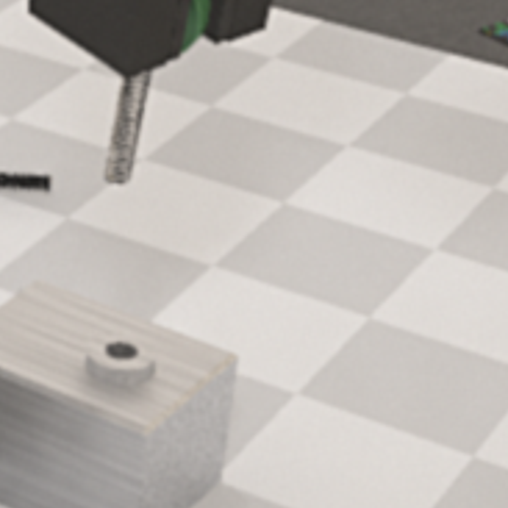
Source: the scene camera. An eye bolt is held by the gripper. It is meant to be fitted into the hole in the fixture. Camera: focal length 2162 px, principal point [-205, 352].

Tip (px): [117, 176]
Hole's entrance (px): [121, 351]
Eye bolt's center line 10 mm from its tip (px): [127, 123]
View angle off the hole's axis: 58.4°
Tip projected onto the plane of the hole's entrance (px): [99, 348]
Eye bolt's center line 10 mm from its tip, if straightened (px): [123, 112]
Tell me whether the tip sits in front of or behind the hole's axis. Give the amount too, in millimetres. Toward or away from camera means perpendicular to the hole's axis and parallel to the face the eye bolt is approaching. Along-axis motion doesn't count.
0 mm
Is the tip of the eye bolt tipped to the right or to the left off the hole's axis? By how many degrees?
3.7° left
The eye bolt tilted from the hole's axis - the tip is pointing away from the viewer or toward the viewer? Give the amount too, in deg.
15.3° away
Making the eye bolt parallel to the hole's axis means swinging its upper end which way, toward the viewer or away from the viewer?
Away
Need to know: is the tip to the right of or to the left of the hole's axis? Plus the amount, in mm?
3 mm left
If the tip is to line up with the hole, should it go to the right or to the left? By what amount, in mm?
3 mm right
